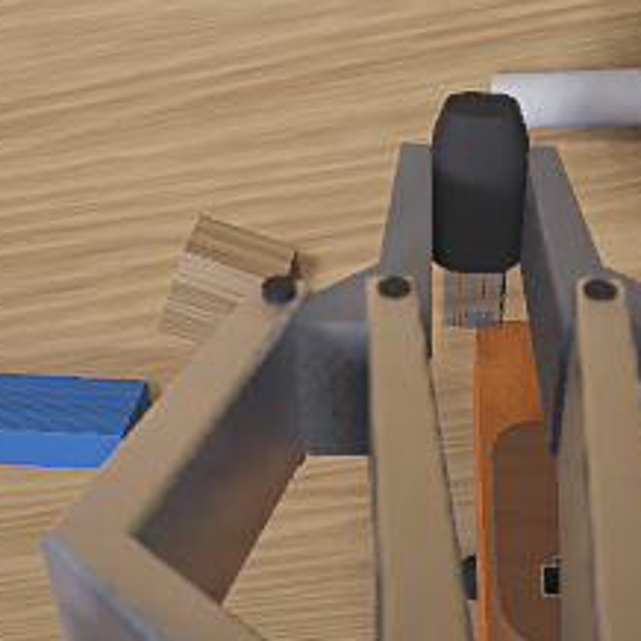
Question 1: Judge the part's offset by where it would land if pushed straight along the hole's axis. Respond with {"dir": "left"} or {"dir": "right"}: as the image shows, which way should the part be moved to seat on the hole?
{"dir": "right"}
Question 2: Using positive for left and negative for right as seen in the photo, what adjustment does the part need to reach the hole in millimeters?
-25 mm
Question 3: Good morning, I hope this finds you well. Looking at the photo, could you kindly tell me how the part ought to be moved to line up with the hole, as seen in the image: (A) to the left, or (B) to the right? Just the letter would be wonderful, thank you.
B
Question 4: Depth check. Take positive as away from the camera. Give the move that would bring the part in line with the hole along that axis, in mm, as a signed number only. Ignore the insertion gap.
-6
